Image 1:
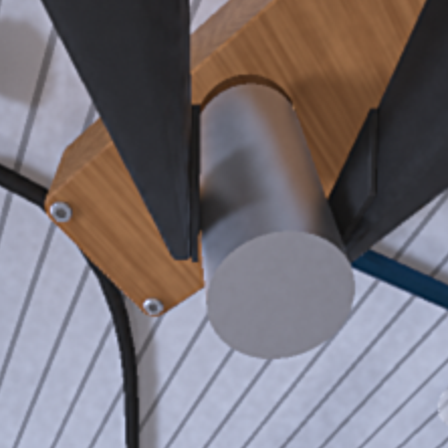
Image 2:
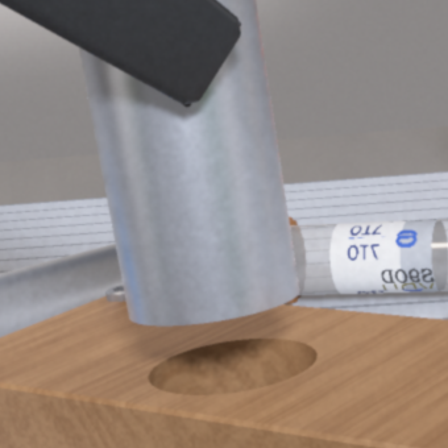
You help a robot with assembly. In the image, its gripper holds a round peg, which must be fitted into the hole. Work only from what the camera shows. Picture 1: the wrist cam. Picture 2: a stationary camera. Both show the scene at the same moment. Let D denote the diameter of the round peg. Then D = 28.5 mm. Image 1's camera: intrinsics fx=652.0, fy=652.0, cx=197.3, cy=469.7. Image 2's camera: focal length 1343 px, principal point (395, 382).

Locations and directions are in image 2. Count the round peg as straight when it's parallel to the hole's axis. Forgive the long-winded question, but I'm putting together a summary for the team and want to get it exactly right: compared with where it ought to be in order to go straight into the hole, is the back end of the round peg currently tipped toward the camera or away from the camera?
Away

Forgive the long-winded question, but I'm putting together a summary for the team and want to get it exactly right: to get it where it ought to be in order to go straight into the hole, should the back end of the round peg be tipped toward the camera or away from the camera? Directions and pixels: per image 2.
Toward

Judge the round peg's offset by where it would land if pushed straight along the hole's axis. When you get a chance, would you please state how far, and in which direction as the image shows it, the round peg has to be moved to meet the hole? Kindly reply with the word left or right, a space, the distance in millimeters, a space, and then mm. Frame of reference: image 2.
right 1 mm

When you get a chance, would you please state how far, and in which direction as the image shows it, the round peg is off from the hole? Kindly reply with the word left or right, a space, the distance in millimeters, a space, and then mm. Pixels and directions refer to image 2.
left 1 mm
